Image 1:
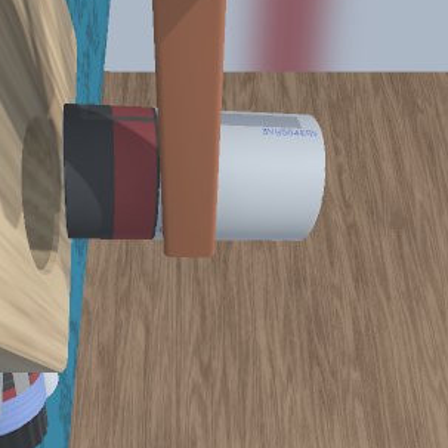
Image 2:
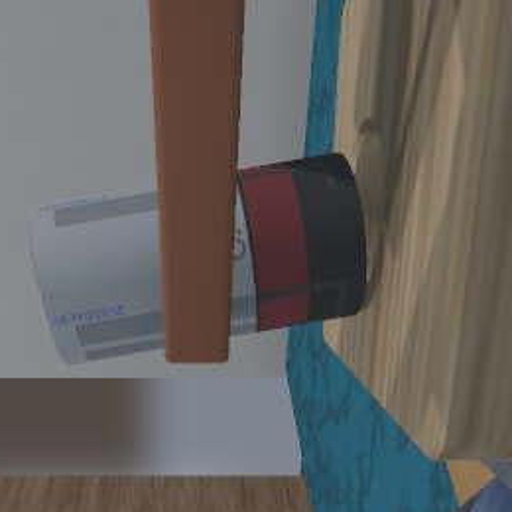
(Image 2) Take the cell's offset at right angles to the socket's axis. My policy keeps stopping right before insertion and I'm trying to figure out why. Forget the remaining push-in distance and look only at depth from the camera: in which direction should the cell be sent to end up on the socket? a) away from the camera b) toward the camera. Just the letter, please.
a

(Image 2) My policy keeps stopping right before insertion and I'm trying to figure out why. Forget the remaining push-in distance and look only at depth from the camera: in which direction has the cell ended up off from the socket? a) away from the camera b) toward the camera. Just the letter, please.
b

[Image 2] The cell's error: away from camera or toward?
Toward the camera.

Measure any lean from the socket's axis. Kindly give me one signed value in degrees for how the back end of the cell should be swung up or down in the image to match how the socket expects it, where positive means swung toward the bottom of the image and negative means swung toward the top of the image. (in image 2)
-9°

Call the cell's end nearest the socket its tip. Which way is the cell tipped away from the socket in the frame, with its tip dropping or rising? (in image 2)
rising

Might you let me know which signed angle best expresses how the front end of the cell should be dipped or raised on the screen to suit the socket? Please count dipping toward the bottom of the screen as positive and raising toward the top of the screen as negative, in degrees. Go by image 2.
+9°

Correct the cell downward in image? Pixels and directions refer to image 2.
No

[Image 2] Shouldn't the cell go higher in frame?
Yes

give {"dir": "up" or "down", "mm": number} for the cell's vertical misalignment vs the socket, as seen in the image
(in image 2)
{"dir": "down", "mm": 3.7}
